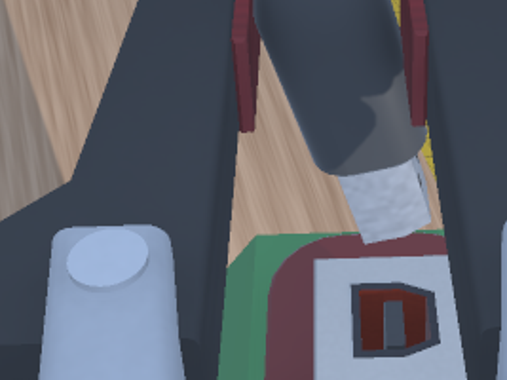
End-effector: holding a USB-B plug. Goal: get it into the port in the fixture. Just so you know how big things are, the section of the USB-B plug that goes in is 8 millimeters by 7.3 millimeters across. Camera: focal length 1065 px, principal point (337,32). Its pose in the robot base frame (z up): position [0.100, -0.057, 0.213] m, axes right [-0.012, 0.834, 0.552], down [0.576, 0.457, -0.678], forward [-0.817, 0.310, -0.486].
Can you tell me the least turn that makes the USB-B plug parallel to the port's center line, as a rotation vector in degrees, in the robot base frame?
[-13, -5, -3]
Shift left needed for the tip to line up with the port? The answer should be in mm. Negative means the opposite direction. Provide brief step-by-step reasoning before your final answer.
Tip at (396,209), port at (394,318)
Gap along the axis ≈ 18.1 mm
Pushed straight in, it lands at (394,317)
Its miss has a component of 0.1 px left
Scale that way ≈ 8.52 px/mm
Offset = 0.1 / 8.52 = 0.0 mm
So: 0.0
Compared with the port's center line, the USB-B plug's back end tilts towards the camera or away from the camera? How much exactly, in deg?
6° towards
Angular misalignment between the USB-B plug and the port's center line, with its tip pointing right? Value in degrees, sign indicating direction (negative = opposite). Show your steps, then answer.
Tip at (396,209)
20 mm back along its center line: (349,80)
If it were straight, that would be at (397,62)
The difference has a component of 47.6 px left
At about 10.43 px/mm, that's 47.6 / 10.43 = 4.6 mm
Its back end leans asin(4.6 / 20) = 13° that way, so its tip points right
So: 13
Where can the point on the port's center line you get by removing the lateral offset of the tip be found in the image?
(396,209)
